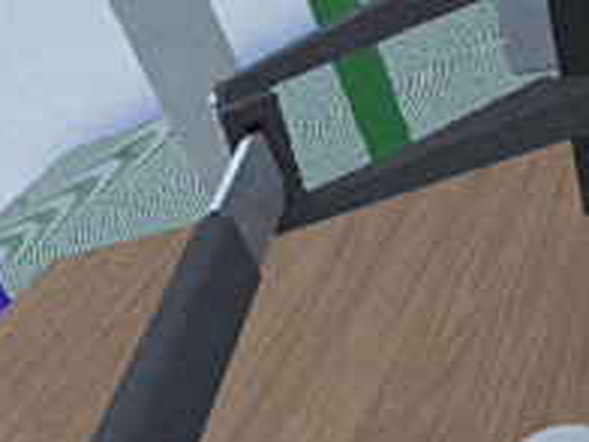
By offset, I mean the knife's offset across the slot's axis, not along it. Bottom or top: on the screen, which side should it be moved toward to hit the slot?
bottom
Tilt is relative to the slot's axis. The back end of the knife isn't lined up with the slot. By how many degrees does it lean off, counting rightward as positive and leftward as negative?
-19°
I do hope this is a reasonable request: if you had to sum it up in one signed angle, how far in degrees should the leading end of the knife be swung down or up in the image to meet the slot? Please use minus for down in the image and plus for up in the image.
-21°
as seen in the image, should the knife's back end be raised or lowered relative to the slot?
it should be raised.
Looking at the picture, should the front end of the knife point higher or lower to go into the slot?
lower
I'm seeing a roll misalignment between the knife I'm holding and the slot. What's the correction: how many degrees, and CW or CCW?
5° CW
